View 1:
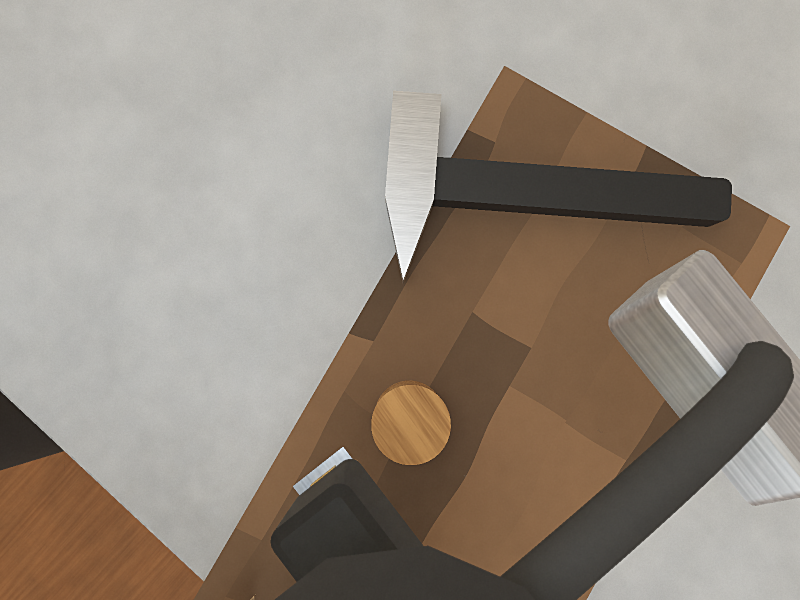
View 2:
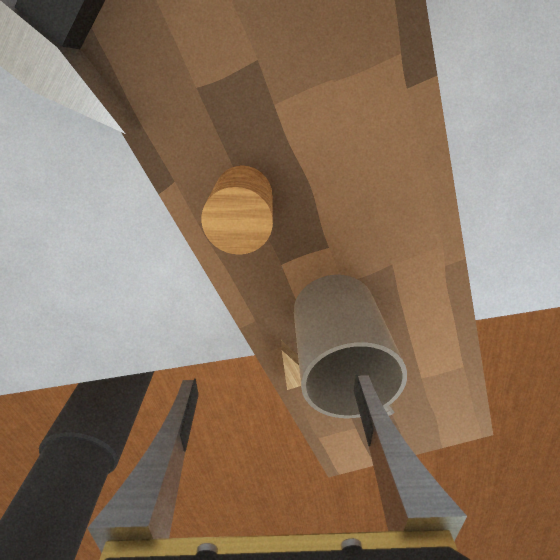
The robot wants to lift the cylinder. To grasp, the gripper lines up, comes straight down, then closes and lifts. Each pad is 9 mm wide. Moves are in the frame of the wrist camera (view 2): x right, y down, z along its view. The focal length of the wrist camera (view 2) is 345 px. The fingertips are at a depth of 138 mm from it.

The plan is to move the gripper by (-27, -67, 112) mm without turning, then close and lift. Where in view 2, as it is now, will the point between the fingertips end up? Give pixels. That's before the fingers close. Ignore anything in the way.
(241, 245)

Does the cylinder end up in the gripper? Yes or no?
No

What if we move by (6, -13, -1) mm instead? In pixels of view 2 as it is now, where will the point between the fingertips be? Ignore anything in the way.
(291, 353)

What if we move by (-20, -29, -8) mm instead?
(224, 313)

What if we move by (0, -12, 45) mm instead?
(277, 336)

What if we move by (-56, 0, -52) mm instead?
(49, 447)

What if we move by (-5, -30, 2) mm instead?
(263, 308)

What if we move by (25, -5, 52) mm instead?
(322, 347)

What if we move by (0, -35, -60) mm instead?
(273, 309)

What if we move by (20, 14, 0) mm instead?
(327, 418)
